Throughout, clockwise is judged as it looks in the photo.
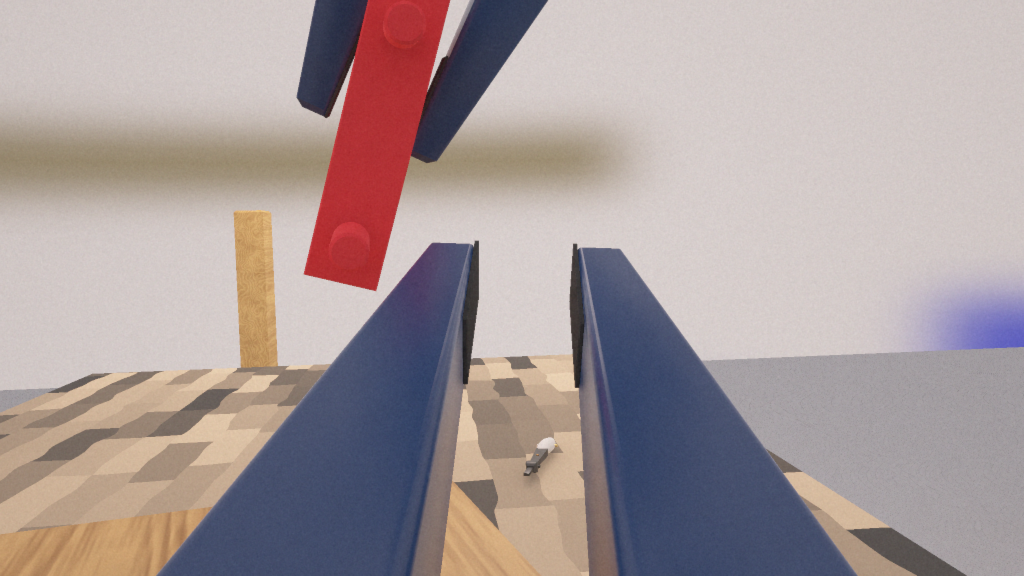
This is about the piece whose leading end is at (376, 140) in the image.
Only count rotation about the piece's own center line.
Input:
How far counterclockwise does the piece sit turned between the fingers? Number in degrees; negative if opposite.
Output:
9
